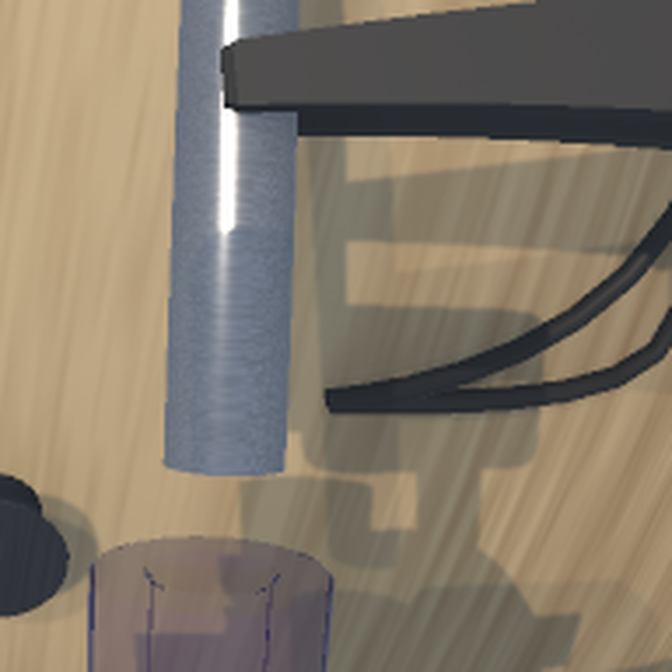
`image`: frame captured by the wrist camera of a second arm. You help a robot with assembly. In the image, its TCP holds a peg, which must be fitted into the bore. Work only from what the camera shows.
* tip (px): [224, 466]
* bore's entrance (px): [211, 571]
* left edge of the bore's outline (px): [150, 568]
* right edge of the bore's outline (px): [272, 573]
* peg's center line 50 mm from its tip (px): [239, 35]
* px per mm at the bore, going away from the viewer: 2.8
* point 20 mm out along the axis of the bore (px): [219, 402]
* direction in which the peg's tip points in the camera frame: [-0.03, 1.00, 0.04]
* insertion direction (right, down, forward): [-0.04, 0.99, 0.11]
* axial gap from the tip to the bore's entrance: 12.5 mm
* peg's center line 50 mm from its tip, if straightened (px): [242, 28]
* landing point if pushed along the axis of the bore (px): [219, 568]
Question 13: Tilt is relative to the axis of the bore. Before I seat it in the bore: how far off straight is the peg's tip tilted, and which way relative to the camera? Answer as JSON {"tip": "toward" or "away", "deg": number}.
{"tip": "toward", "deg": 4}
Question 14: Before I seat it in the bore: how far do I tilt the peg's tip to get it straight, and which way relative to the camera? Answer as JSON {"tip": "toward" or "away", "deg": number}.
{"tip": "away", "deg": 4}
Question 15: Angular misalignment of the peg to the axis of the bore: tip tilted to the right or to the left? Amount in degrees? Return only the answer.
0°
